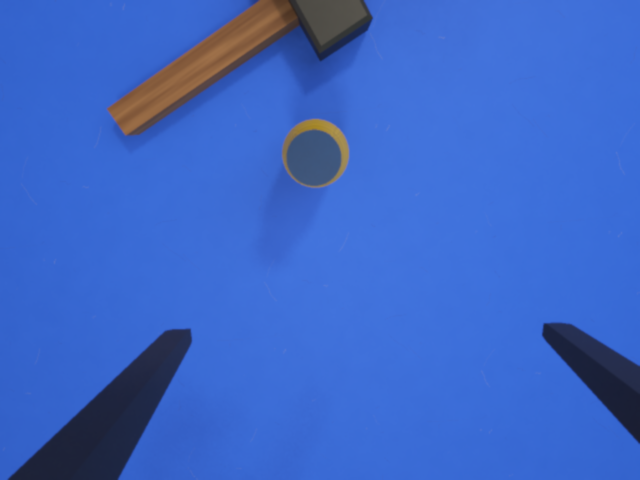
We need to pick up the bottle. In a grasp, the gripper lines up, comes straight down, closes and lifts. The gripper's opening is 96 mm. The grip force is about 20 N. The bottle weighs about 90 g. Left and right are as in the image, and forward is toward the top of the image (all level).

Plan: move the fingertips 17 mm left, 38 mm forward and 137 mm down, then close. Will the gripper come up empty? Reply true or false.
false
